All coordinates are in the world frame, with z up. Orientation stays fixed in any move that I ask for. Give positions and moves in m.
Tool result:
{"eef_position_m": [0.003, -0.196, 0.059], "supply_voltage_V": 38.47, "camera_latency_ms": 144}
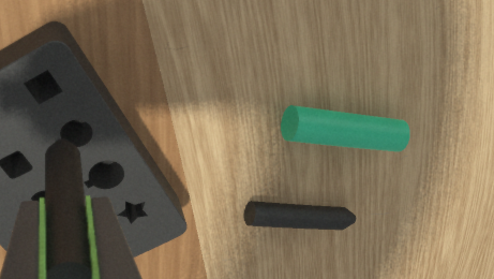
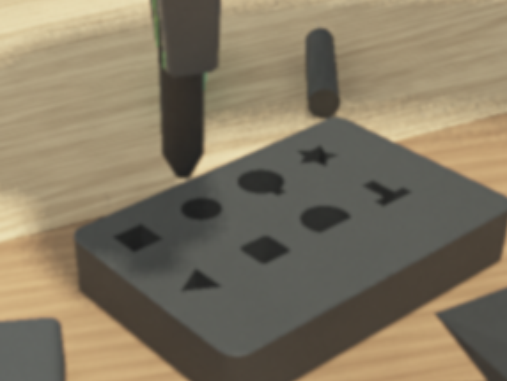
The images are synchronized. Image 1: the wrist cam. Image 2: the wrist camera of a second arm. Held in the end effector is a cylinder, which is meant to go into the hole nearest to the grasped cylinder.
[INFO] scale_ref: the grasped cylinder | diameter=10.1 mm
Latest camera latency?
144 ms
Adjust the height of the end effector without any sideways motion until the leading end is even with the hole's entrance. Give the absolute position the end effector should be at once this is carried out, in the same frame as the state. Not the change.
[0.003, -0.196, 0.046]
